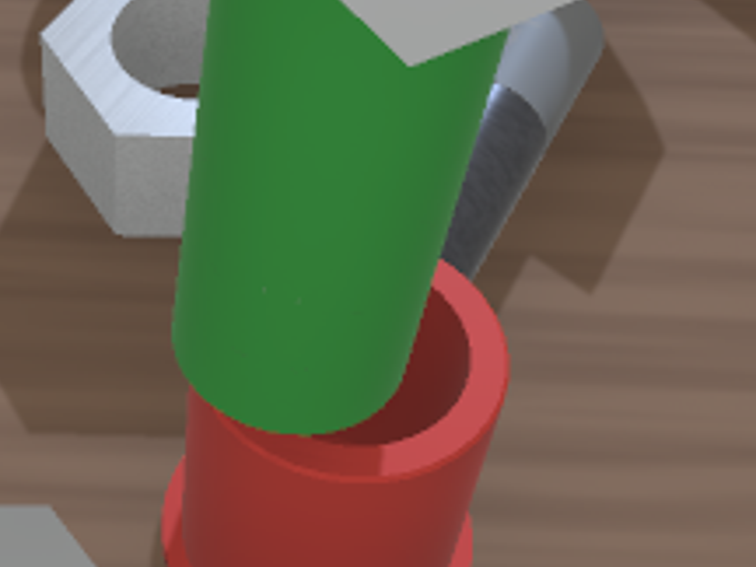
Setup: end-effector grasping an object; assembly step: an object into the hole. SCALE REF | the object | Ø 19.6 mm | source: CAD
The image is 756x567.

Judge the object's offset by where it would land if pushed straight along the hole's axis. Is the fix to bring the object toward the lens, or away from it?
Away from the lens, 3.8 mm.
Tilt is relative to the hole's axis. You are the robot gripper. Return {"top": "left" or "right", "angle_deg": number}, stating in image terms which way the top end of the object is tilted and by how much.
{"top": "right", "angle_deg": 3}
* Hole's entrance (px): (350,346)
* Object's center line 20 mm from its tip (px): (325,167)
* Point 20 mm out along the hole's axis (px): (379,187)
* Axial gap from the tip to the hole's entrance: 4.7 mm
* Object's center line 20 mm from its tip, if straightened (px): (312,171)
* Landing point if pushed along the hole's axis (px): (285,371)
